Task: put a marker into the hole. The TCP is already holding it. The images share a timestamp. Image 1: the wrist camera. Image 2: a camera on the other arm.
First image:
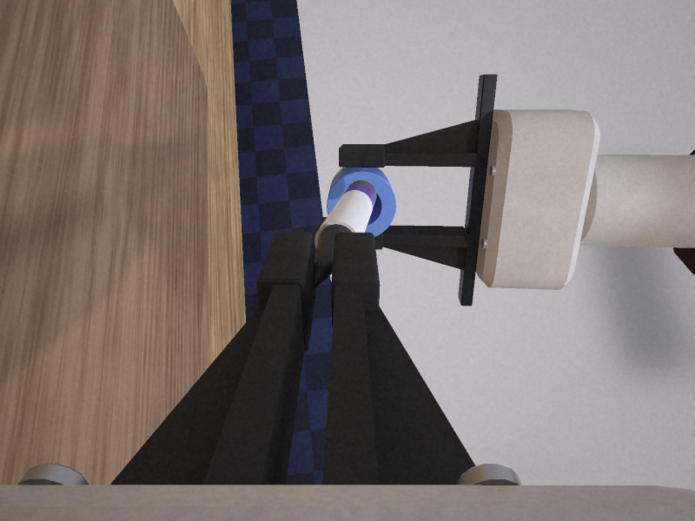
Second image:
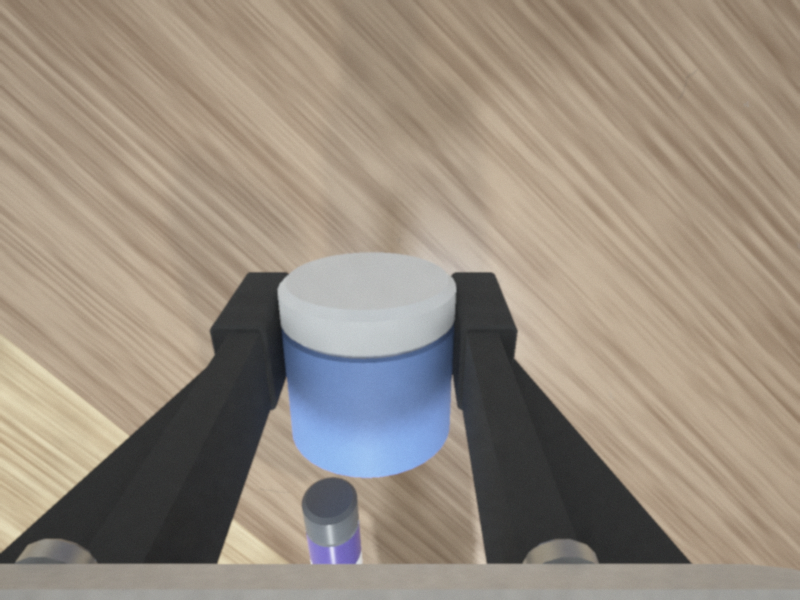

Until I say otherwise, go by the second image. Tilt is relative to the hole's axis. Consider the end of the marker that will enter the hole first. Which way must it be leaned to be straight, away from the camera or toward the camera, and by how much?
Away from the camera, 8°
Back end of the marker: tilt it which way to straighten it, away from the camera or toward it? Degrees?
Toward the camera, 8°
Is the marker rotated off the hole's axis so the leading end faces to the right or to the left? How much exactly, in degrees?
left, 1°
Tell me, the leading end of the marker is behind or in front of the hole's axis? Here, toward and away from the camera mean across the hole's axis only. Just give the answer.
behind
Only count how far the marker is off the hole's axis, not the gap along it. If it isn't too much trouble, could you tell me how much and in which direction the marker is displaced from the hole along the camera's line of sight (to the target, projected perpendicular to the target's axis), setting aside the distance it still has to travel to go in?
2.0 mm away from the camera
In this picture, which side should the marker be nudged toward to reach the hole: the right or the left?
It should be nudged toward the right.
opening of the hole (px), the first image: [361, 206]
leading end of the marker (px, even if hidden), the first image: [361, 195]
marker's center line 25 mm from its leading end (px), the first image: [353, 210]
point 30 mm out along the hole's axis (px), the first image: [363, 225]
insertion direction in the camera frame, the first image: [0.00, -0.35, 0.94]
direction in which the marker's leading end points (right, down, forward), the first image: [0.14, -0.35, 0.93]
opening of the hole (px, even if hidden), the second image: [371, 422]
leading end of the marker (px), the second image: [329, 497]
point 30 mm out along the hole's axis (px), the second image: [374, 529]
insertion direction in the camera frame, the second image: [0.00, -0.92, -0.38]
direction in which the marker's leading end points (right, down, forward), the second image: [0.00, -0.86, -0.50]
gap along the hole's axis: 20.9 mm
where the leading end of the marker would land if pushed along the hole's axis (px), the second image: [323, 420]
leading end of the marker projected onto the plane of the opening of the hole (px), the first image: [360, 185]
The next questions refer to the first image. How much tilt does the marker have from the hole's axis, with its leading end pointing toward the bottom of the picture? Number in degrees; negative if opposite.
0
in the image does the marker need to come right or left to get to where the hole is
right
